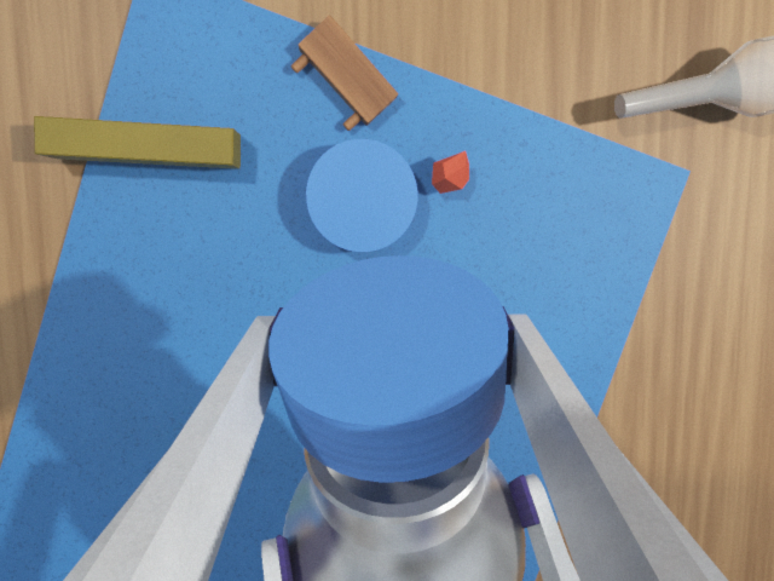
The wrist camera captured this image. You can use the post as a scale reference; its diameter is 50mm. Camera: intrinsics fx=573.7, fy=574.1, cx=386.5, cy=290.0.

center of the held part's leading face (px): [395, 385]
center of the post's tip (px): [395, 433]
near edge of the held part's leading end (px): [402, 482]
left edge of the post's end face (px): [307, 440]
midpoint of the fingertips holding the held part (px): [391, 333]
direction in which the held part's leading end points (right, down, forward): [0.10, 0.76, 0.64]
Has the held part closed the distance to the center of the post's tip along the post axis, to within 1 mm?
no
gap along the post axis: 19.4 mm
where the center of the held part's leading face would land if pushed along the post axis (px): [398, 433]
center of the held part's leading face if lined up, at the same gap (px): [392, 386]
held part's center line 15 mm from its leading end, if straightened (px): [392, 342]
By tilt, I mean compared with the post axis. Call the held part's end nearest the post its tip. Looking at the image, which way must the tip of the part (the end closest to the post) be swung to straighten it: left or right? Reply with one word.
left
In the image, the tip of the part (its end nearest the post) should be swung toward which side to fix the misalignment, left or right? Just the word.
left
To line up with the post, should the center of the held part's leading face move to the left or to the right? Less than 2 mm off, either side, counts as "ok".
ok
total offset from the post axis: 0.7 mm
